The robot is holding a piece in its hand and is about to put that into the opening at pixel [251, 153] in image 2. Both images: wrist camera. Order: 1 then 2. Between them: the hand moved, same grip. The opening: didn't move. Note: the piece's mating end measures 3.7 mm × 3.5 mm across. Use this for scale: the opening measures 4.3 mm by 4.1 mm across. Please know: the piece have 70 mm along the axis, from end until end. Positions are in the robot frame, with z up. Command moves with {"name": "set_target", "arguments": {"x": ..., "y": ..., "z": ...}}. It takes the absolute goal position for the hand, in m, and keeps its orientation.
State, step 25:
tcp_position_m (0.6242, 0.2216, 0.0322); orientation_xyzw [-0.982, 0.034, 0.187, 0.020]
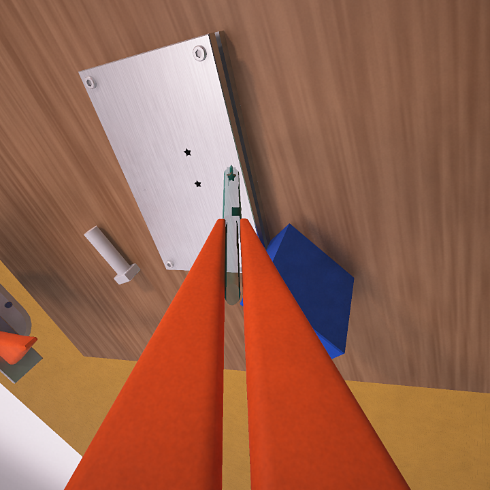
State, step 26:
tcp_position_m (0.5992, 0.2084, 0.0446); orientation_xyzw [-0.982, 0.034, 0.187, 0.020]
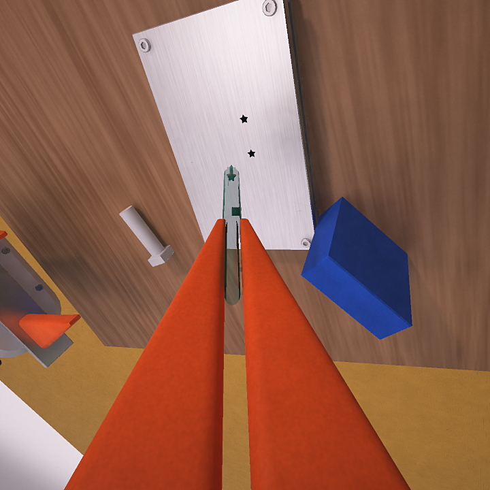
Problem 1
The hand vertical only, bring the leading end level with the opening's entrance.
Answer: {"name": "set_target", "arguments": {"x": 0.5992, "y": 0.2084, "z": 0.0162}}
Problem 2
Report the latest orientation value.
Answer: [-0.982, 0.034, 0.187, 0.020]
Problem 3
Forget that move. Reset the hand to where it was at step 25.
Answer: {"name": "set_target", "arguments": {"x": 0.6242, "y": 0.2216, "z": 0.0322}}
